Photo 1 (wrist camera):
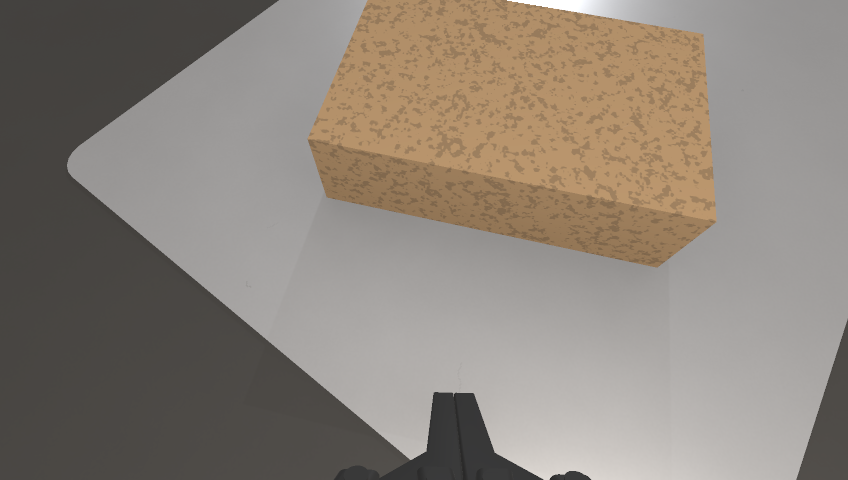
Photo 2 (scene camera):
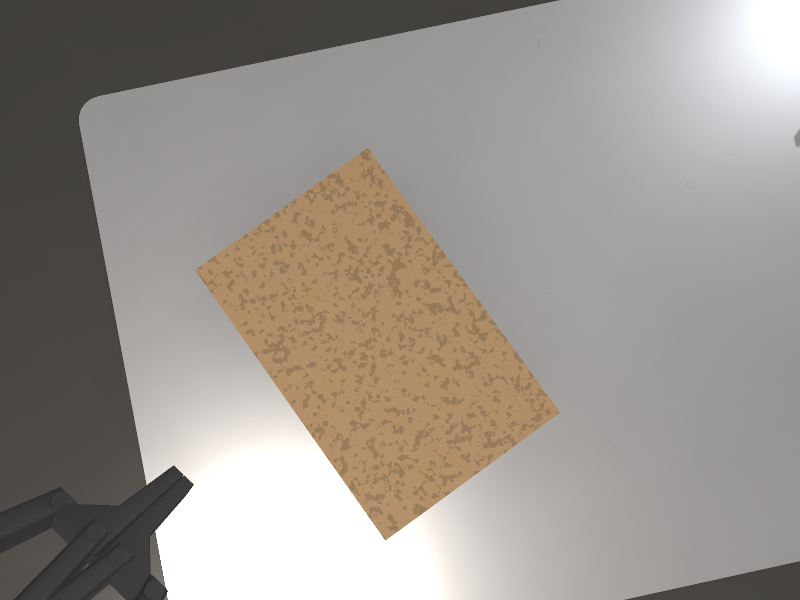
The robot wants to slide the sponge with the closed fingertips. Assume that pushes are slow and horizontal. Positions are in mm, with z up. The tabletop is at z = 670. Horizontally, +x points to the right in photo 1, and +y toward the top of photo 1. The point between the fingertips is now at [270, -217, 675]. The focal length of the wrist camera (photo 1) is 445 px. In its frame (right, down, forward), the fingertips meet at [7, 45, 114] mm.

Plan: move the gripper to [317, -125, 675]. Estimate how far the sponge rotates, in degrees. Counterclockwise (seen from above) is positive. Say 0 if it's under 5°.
36

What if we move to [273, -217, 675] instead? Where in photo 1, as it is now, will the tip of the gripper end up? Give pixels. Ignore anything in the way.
[465, 413]

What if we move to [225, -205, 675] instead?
[284, 366]

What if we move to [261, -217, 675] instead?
[418, 413]

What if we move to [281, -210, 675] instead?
[495, 385]
